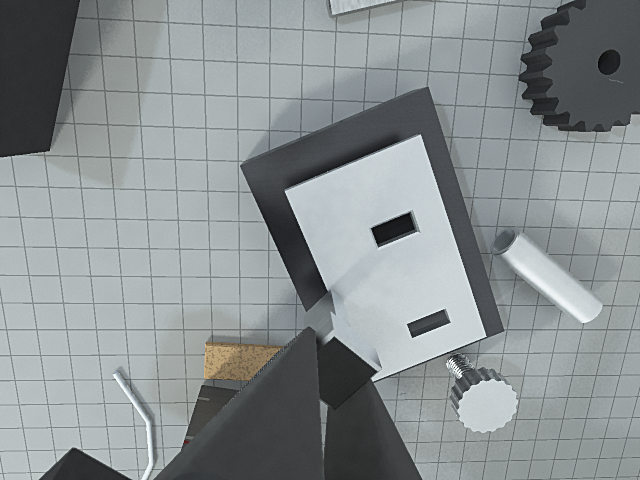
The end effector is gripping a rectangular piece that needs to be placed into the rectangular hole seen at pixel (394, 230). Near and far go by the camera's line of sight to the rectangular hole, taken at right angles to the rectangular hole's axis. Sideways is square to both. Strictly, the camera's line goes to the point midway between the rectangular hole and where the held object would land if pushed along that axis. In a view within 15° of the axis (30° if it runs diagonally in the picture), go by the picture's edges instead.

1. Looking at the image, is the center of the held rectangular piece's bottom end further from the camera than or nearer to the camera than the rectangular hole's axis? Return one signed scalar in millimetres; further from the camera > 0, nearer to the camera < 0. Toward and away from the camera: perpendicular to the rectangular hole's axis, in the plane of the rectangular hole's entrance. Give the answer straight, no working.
13.4
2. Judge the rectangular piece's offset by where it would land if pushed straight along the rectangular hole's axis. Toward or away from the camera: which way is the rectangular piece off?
Away from the camera
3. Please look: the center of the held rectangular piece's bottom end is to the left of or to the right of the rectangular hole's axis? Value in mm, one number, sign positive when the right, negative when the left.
-32.6
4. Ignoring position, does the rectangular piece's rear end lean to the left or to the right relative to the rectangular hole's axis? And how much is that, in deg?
2° left
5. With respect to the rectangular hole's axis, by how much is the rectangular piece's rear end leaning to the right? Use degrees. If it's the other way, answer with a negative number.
-2
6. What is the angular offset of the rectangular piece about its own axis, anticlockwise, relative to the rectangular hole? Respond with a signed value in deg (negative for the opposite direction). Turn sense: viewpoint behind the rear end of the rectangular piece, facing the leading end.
24
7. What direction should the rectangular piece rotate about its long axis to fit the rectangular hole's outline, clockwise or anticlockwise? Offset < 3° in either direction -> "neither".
Clockwise
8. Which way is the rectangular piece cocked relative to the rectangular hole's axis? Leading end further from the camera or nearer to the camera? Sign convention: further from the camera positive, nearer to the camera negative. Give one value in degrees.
-4
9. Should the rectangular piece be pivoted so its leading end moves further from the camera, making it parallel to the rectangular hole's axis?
Yes
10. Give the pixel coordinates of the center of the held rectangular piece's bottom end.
(323,307)
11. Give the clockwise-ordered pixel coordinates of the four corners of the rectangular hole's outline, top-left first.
(371,228), (411,212), (418,232), (378,248)
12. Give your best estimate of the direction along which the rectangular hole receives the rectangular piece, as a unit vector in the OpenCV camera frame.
[-0.07, -0.27, 0.96]
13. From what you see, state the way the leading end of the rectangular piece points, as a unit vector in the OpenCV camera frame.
[-0.07, -0.35, 0.93]
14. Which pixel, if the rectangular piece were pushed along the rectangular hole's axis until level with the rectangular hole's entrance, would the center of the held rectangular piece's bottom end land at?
(323,306)
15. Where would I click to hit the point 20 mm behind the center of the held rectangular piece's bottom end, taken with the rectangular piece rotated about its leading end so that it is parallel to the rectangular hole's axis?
(329,335)
